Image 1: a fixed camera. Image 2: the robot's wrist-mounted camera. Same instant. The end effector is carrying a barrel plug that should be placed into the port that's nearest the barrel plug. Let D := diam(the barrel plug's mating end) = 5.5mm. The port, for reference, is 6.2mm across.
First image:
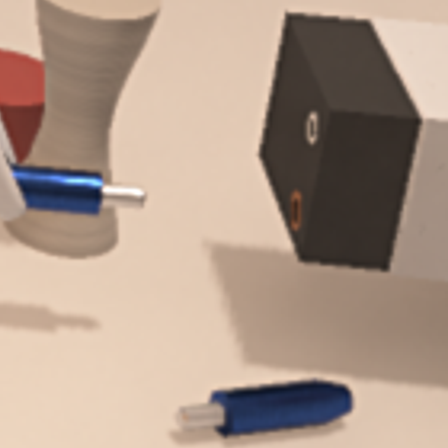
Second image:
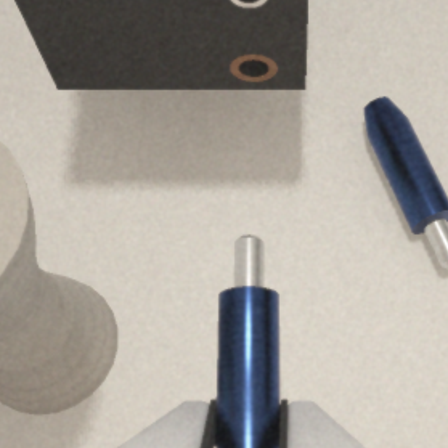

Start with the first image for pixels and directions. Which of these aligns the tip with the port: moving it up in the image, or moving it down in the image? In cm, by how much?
Up, 0.08 cm
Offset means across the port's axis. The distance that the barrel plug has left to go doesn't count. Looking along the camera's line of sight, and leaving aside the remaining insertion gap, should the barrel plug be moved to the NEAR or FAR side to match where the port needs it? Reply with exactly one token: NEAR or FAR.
NEAR
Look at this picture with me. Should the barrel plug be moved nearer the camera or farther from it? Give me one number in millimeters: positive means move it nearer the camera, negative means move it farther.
+0.7 mm
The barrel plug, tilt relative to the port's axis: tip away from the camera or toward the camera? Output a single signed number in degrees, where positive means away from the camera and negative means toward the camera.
1
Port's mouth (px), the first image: [295, 210]
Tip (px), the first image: [143, 198]
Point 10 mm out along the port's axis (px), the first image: [254, 206]
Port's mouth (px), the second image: [253, 68]
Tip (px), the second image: [249, 238]
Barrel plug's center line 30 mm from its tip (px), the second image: [248, 402]
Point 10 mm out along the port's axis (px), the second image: [252, 111]
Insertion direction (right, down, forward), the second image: [0.00, -0.91, 0.41]
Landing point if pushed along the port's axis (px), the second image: [252, 71]
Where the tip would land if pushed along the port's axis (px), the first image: [295, 213]
